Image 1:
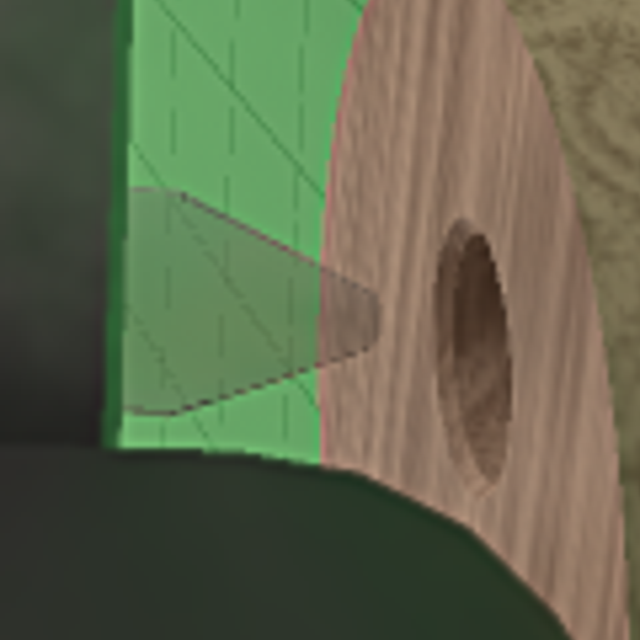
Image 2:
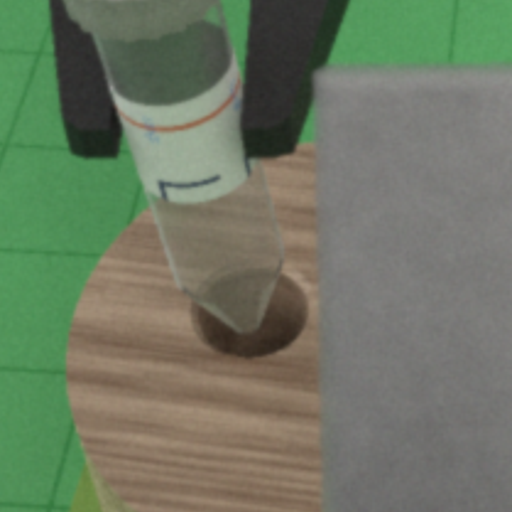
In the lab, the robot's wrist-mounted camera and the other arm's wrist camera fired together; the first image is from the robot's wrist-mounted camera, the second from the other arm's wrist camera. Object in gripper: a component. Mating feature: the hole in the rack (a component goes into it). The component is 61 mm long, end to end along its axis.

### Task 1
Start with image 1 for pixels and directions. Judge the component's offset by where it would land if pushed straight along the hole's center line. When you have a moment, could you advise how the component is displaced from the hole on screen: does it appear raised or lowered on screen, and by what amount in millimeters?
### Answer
Raised, 2 mm
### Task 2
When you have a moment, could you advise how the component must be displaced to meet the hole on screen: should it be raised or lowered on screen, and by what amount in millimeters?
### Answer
Lowered, 2 mm
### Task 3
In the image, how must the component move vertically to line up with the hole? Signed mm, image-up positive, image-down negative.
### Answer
-2 mm
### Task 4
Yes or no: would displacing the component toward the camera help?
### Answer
Yes
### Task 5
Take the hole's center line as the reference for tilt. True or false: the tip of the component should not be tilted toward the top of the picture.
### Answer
False
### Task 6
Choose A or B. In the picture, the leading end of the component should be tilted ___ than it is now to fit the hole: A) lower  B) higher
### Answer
B
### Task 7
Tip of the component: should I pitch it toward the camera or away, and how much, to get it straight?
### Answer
Toward, 4.3°
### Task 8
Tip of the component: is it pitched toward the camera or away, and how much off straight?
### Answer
Away, 4.3°
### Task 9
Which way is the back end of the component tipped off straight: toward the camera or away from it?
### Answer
The back end is tipped toward the camera.
